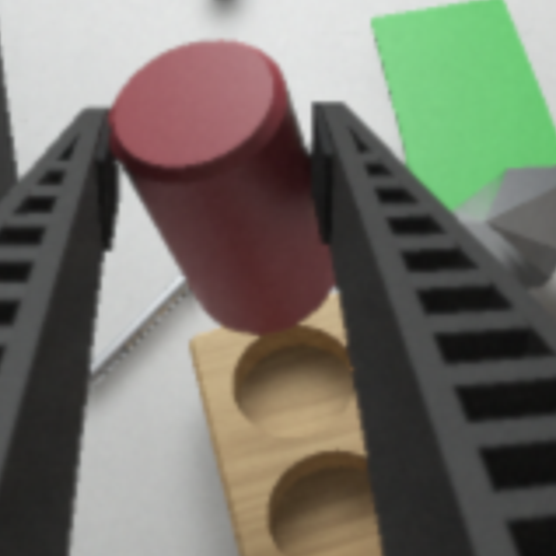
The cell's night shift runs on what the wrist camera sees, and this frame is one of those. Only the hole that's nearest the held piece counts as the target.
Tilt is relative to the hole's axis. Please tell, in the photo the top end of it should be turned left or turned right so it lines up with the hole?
right
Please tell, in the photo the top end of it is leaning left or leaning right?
left
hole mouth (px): [293, 379]
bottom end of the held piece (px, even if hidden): [267, 273]
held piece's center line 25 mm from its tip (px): [238, 206]
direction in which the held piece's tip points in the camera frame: [0.26, 0.64, 0.72]
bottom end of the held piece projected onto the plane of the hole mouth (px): [293, 375]
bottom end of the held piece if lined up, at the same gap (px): [268, 278]
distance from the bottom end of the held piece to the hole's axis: 1.2 mm
